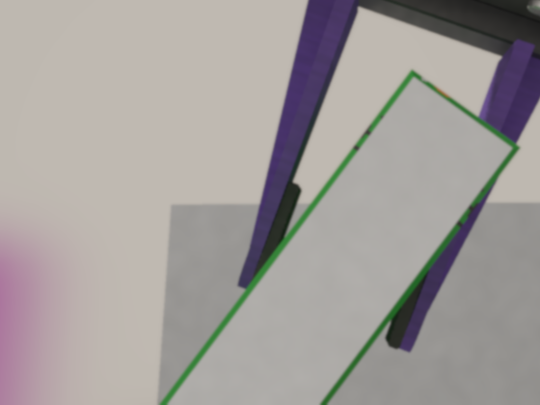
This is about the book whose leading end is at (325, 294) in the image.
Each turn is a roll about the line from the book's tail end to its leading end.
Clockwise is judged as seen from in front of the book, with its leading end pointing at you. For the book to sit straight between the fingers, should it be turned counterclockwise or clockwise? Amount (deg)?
counterclockwise, 16°

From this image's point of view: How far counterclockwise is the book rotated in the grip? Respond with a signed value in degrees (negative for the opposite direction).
-16

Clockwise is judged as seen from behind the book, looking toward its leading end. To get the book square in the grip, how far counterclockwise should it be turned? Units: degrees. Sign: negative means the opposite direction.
-16
